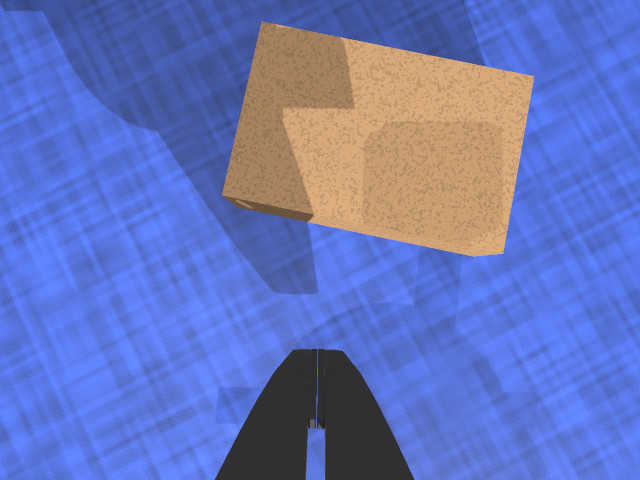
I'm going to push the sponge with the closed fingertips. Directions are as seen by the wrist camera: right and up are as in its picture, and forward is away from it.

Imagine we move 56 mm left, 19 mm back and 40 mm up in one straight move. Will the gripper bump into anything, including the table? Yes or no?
No

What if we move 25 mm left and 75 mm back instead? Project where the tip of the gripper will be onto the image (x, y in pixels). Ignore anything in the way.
(166, 473)
